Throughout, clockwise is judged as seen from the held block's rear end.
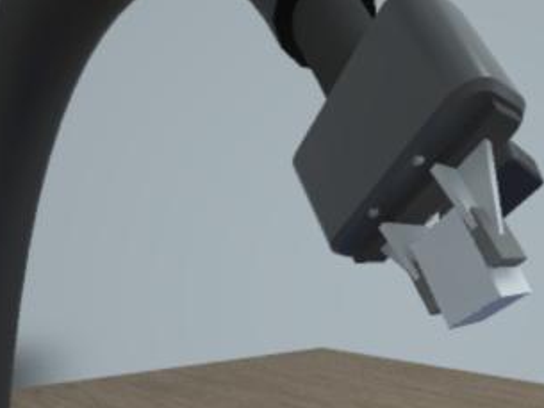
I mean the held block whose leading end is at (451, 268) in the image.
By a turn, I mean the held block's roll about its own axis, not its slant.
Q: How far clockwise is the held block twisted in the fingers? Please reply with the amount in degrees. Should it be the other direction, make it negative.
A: -3.1
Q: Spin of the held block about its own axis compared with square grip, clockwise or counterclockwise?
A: counterclockwise
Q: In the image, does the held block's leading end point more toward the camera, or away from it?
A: toward
